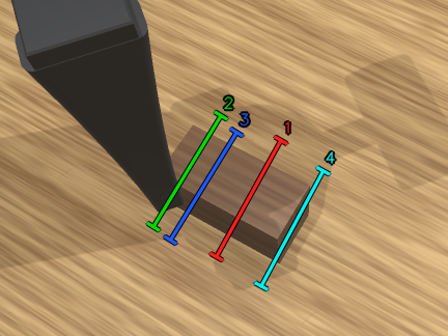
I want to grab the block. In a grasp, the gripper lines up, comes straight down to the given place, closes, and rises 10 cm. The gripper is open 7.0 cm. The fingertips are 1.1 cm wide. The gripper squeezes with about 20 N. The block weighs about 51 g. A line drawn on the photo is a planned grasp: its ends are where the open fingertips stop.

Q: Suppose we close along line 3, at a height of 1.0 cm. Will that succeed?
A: Yes
